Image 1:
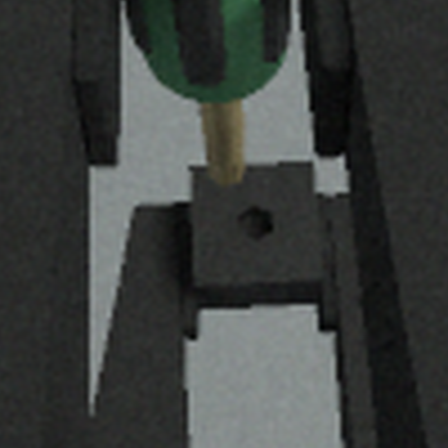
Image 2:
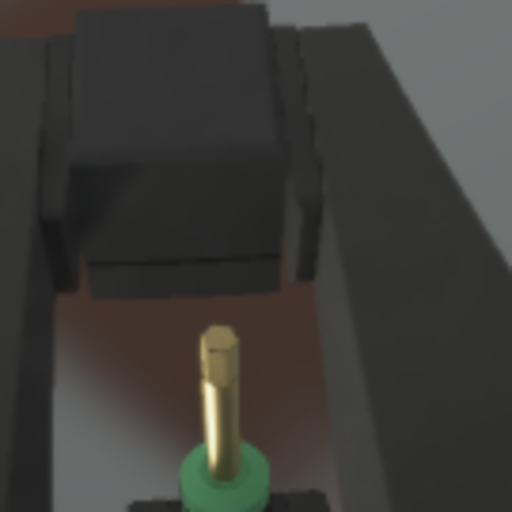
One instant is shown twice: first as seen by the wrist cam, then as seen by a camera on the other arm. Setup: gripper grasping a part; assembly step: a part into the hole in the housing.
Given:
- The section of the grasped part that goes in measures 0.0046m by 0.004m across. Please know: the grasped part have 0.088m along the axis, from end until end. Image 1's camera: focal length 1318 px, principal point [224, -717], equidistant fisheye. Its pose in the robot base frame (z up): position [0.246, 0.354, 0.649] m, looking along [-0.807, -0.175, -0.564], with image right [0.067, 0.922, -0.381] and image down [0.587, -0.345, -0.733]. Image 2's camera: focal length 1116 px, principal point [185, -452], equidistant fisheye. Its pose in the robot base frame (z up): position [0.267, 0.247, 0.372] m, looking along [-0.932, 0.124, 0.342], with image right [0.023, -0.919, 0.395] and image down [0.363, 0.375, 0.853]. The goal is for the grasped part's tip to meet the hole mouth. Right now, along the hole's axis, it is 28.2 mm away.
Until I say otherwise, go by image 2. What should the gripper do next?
Roll the part 16° anticlockwise, as seen from its tail end. Shift the part 4 mm to the left and 1 mm toward the viewer. Then slide it straight in.
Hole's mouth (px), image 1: [255, 222]
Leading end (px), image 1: [226, 171]
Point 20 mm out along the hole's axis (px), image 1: [257, 190]
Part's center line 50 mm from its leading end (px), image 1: [214, 35]
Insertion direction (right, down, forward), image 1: [0.01, 0.81, 0.59]
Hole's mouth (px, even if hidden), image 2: [181, 222]
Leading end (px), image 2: [219, 338]
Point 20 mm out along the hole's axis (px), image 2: [186, 313]
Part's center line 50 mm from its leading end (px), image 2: [225, 477]
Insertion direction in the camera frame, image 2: [-0.02, -0.93, -0.36]
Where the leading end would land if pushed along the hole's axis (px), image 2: [218, 215]
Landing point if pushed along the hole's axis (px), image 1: [228, 219]
